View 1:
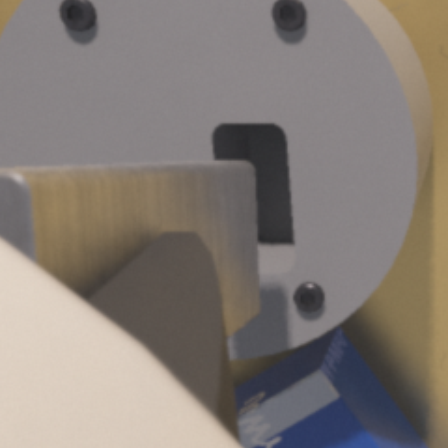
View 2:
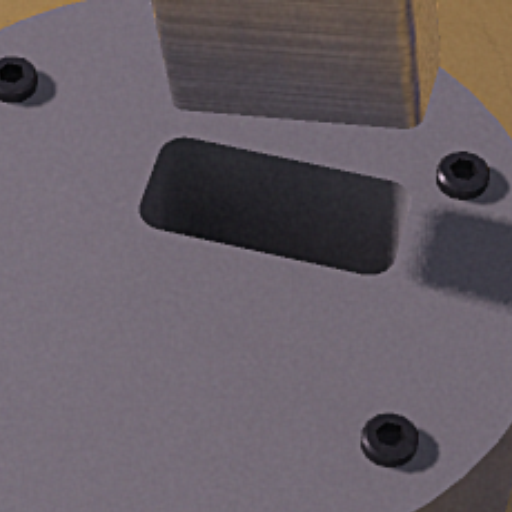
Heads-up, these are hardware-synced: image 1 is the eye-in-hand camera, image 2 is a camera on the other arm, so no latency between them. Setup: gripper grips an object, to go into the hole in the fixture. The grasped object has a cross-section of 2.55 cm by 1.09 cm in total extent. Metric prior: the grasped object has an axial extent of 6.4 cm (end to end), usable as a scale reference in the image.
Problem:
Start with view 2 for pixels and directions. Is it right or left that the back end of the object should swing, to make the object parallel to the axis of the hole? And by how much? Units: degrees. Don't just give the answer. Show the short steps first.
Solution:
Tip at (305, 82)
10 mm back along its center line: (294, 4)
If it were straight, that would be at (312, 7)
The difference has a component of 17.7 px left
At about 10.54 px/mm, that's 17.7 / 10.54 = 1.7 mm
Its back end leans asin(1.7 / 10) = 10° that way, so its tip points right
Answer: right, 10°

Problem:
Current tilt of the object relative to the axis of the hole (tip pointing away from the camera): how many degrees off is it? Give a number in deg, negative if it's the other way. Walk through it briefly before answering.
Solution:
If it were straight, the object would be seen about 44° from end-on
It's seen about 47° from end-on
Its back end leans 47 - 44 = 3° away from the camera, so its tip points towards the camera
Answer: -3

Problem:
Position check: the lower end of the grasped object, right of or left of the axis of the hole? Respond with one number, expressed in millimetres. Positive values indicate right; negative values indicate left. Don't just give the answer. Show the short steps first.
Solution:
Tip at (305, 82), hole at (275, 204)
Gap along the axis ≈ 18.8 mm
Pushed straight in, it lands at (295, 208)
Its miss has a component of 20.0 px right
Scale that way ≈ 9.34 px/mm
Offset = 20.0 / 9.34 = 2.1 mm
Answer: 2.1

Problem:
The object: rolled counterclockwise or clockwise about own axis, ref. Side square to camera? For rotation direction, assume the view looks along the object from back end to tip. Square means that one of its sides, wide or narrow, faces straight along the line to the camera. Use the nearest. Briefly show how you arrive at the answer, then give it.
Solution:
Across its tip, its midline runs from (183, 72) to (432, 92)
Square to the camera, that would run from (178, 104) to (434, 60)
So it's rolled about 20° clockwise
Answer: clockwise
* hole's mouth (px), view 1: (254, 200)
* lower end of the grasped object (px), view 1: (224, 240)
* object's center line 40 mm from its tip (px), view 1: (110, 281)
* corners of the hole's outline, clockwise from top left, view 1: (210, 122), (285, 122), (296, 273), (225, 273)
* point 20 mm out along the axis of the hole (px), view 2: (285, 70)
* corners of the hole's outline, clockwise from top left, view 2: (166, 132), (416, 186), (389, 280), (132, 223)
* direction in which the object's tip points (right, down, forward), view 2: [0.16, 0.52, 0.84]
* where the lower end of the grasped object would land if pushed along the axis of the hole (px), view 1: (255, 211)
